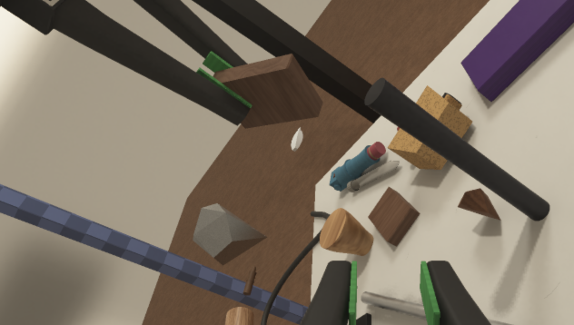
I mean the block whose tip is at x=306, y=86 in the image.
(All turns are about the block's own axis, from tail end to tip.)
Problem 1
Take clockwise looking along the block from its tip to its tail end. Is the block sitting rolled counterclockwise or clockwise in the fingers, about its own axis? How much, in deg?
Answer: counterclockwise, 5°

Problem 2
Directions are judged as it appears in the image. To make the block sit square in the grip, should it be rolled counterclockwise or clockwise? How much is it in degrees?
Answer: clockwise, 5°
